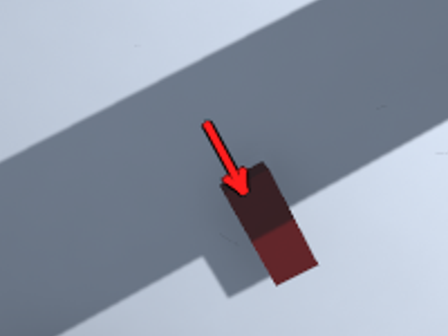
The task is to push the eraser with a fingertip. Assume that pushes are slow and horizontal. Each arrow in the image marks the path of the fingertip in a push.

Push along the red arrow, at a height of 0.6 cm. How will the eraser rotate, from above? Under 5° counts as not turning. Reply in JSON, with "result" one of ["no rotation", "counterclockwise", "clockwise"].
{"result": "no rotation"}
